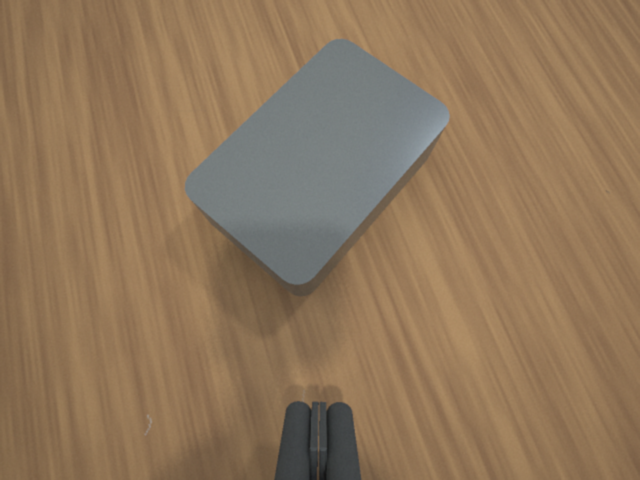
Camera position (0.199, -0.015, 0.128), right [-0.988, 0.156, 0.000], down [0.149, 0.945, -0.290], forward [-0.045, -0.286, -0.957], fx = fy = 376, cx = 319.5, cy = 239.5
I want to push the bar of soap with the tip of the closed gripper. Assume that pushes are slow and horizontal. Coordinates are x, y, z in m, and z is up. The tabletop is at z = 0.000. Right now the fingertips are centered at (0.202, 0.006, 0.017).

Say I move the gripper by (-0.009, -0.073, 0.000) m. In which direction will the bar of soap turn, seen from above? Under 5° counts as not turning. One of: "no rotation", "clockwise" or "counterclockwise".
clockwise

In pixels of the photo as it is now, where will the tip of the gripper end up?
(310, 183)

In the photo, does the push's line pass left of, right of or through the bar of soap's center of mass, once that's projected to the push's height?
Left of it
